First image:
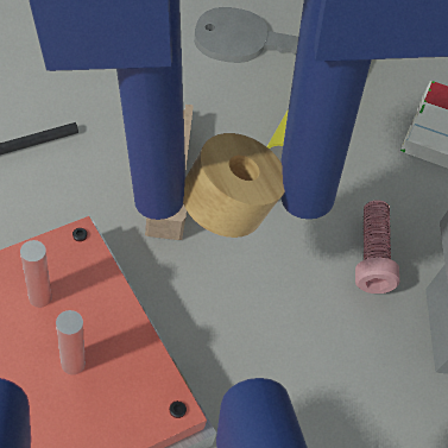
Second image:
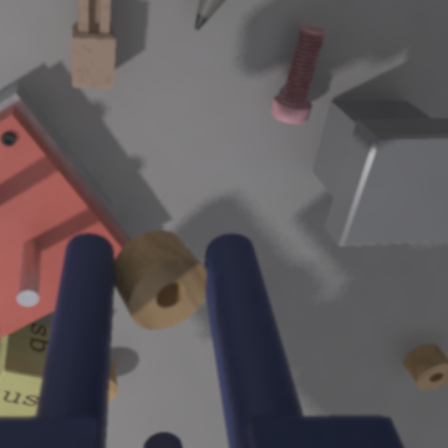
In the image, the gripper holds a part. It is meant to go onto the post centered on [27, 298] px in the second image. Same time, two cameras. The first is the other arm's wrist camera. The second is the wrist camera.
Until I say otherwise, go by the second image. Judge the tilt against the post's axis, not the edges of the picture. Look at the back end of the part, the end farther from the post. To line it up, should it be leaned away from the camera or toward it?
Away
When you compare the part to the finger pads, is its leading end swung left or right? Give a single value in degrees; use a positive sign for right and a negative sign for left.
-22
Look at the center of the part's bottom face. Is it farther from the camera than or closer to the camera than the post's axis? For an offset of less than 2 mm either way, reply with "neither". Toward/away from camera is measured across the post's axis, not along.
closer
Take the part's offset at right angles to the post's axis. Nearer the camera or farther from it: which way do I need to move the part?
Farther from it.
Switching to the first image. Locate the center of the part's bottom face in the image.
(221, 202)
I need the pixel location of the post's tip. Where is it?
(69, 322)
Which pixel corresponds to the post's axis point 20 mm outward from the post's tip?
(65, 277)
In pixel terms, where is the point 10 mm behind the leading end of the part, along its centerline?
(240, 174)
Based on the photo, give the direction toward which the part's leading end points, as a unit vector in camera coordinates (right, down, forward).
[-0.26, 0.51, 0.82]
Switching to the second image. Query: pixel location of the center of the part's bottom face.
(149, 264)
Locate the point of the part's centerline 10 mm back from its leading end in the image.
(166, 289)
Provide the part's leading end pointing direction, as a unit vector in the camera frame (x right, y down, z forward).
[-0.38, -0.45, 0.81]
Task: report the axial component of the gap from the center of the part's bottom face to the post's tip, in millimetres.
17.0 mm
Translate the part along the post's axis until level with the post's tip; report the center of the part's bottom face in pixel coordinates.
(140, 222)
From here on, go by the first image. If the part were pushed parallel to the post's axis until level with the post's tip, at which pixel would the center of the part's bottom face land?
(212, 244)
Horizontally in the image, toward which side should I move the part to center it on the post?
The left.
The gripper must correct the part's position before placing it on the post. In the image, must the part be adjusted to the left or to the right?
To the left
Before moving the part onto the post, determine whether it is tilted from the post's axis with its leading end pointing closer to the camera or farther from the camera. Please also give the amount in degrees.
closer, 3°
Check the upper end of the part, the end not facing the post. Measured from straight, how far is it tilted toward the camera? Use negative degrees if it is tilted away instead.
-3°
